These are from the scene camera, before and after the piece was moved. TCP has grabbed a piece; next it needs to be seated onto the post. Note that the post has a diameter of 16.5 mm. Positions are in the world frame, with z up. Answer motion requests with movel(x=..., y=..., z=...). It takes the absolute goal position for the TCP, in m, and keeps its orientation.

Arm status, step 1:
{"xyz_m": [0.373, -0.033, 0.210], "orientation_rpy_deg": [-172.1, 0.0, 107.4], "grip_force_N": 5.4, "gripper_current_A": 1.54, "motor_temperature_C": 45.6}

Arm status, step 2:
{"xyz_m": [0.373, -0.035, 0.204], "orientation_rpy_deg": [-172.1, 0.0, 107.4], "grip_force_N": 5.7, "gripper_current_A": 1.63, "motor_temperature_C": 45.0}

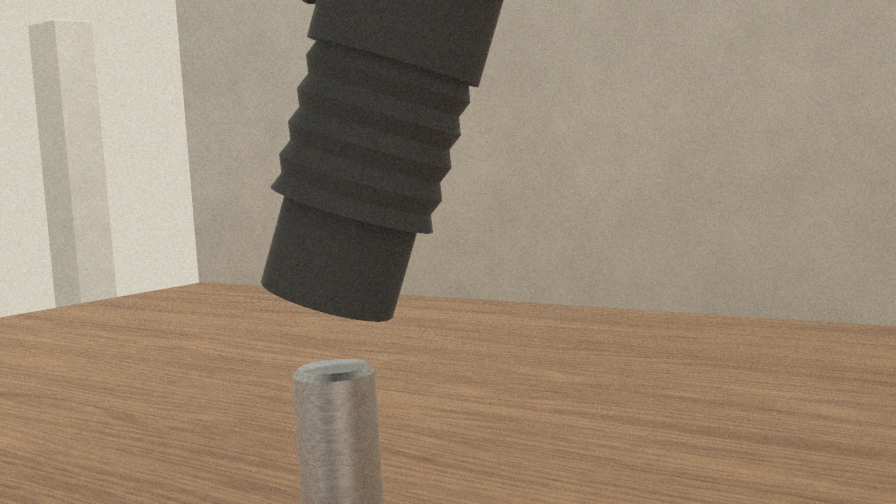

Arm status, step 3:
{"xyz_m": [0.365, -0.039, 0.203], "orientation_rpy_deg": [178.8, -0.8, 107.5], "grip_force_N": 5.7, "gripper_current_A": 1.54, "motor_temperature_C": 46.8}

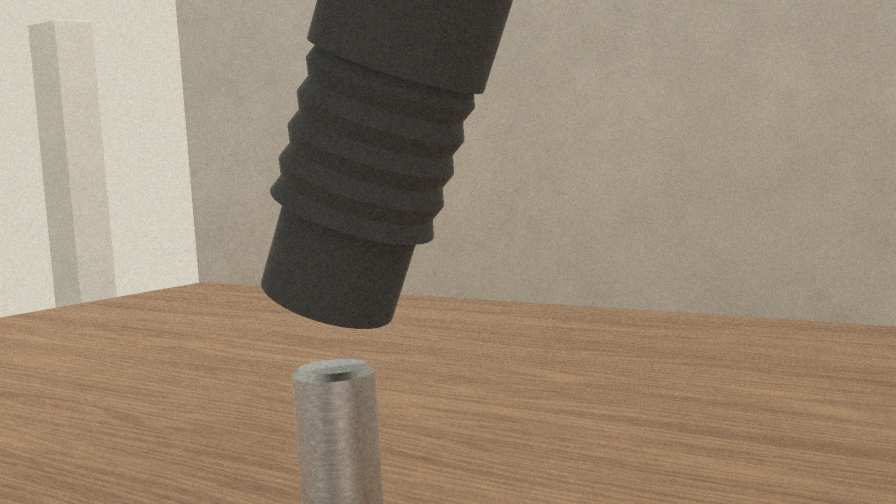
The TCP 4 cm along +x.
movel(x=0.405, y=-0.039, z=0.203)
